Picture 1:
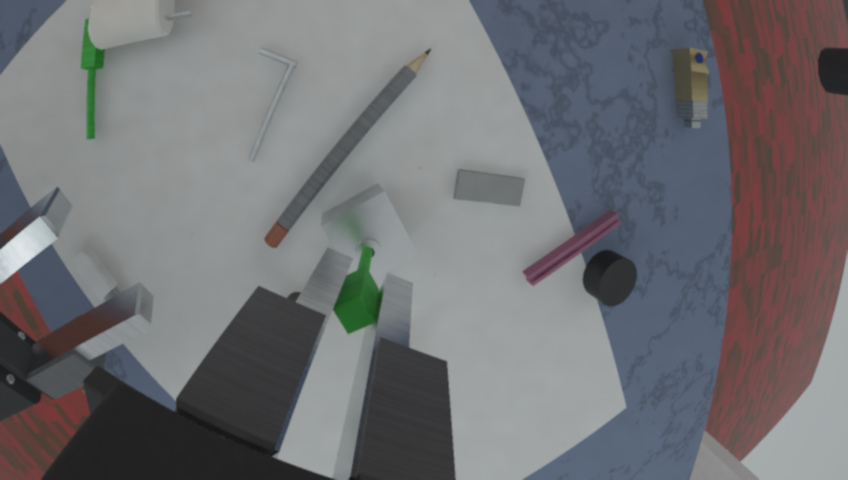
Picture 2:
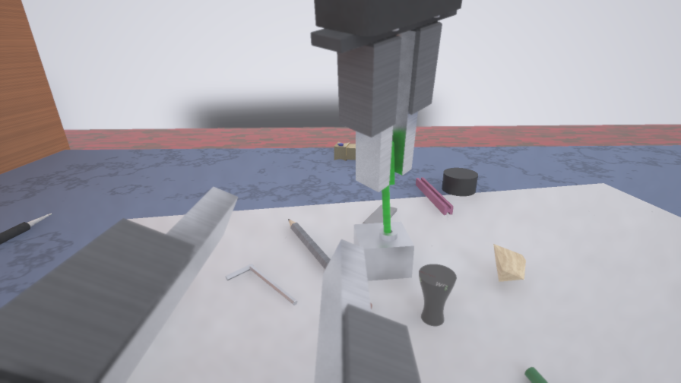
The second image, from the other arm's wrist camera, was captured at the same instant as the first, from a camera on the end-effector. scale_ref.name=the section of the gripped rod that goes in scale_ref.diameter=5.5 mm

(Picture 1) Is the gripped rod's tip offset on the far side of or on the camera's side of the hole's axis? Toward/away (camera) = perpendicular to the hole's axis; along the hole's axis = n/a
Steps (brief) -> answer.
Picture 1: tip at (367, 251), hole at (369, 252)
Picture 2: tip at (387, 231), hole at (388, 231)
Let g be the gap along the axis, d the offset away from picture 1's camera, and s the offset to the right in picture 1
s ≈ -0.8 mm
In picture 1 it looks -0.7 mm out along the axis: 0.34 g + 0.94 d + 0.01 s = -0.7
In picture 2 it looks 0.1 mm out along the axis: 0.87 g + 0.02 d + 0.49 s = 0.1
Solving: g = 0.6 mm, d = -0.9 mm
Answer: Camera's side
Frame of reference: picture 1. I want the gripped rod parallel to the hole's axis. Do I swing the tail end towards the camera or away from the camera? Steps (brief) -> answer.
Tip at (367, 251)
50 mm back along its center line: (359, 290)
If it were straight, that would be at (380, 293)
The difference has a component of 8.3 px towards the camera
At about 2.36 px/mm, that's 8.3 / 2.36 = 3.5 mm
Its tail end leans asin(3.5 / 50) = 4° that way, so its tip points away from the camera
Answer: Away
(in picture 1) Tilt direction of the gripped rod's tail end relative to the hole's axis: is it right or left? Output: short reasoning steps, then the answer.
Tip at (367, 251)
50 mm back along its center line: (359, 290)
If it were straight, that would be at (380, 293)
The difference has a component of 19.1 px left
At about 2.6 px/mm, that's 19.1 / 2.6 = 7.3 mm
Its tail end leans asin(7.3 / 50) = 8° that way, so its tip points right
Answer: Left
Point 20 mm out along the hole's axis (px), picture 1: (373, 266)
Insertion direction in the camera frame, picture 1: [-0.24, -0.28, 0.93]
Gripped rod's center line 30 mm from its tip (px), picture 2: (385, 196)
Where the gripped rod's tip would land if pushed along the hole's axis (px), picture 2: (387, 231)
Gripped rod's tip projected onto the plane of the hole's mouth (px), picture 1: (367, 251)
